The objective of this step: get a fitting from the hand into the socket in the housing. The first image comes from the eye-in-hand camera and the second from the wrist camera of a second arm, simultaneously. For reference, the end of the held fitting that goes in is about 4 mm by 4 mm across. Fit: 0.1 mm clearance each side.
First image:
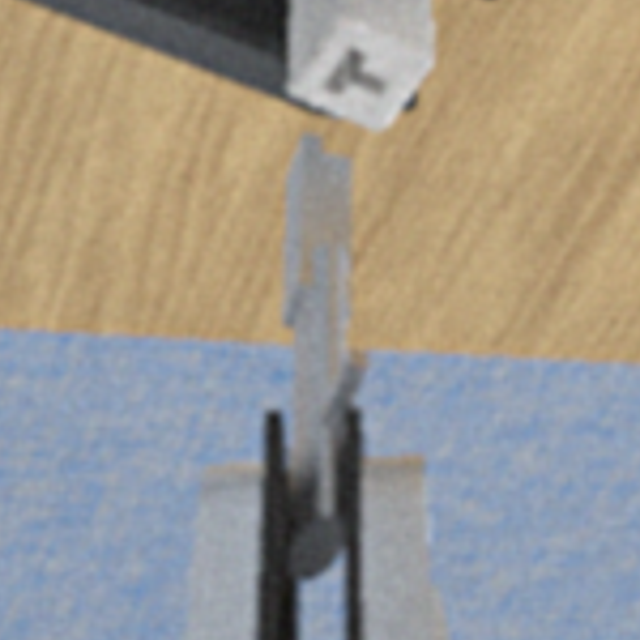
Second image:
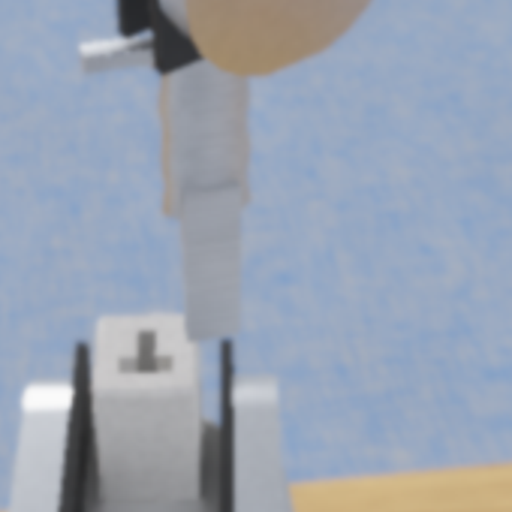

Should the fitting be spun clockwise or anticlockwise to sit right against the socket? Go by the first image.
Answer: clockwise
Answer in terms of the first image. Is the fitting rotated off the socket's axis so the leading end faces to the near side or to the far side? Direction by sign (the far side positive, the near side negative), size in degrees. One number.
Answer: -1
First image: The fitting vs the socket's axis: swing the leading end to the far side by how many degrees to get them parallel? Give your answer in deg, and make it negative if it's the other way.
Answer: 1
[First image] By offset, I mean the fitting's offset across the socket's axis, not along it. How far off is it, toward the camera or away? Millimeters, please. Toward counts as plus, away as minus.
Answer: -4.1 mm
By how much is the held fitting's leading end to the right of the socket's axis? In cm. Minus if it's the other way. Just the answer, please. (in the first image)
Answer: -0.27
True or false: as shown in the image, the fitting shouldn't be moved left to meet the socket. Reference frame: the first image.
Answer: True
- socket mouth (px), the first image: [361, 78]
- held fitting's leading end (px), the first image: [322, 158]
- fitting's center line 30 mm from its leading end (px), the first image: [317, 503]
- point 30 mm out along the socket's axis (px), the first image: [364, 401]
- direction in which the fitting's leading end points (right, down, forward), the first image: [-0.01, -0.52, 0.85]
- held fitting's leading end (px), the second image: [208, 319]
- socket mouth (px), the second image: [146, 351]
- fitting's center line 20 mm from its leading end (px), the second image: [204, 112]
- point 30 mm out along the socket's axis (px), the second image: [125, 38]
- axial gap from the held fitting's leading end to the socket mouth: 0.37 cm
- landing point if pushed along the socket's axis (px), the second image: [210, 353]
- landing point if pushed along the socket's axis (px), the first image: [322, 123]
